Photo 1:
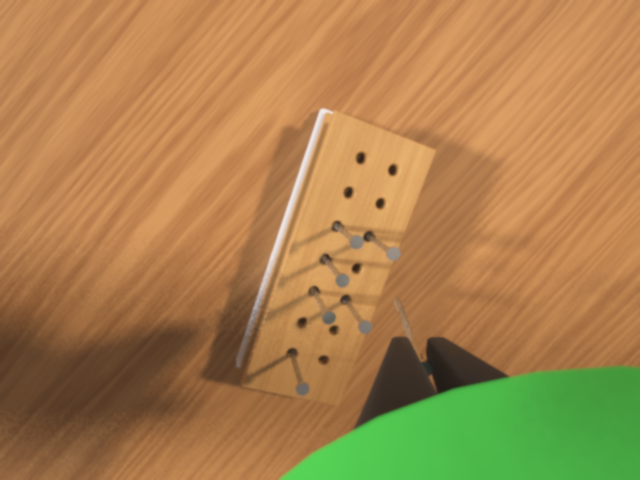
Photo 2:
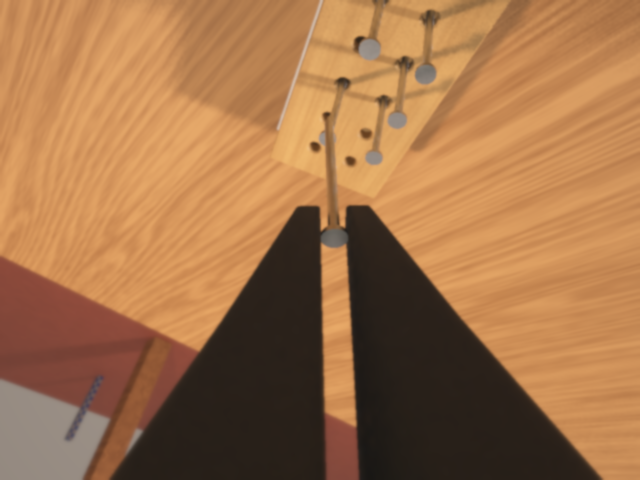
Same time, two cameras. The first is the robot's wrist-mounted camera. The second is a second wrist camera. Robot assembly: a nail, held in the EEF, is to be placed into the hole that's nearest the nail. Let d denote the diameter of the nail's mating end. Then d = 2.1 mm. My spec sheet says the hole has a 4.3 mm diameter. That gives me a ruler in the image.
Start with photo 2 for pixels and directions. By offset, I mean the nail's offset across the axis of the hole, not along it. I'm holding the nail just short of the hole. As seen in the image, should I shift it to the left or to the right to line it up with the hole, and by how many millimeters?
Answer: To the right, 2.9 mm

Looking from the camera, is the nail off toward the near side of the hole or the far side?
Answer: Far side

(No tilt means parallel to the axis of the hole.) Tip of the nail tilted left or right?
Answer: Left

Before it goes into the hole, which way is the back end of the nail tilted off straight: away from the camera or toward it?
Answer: The back end is tilted 8° toward the camera.

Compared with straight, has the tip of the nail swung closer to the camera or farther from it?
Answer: farther

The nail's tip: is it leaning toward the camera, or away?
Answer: away
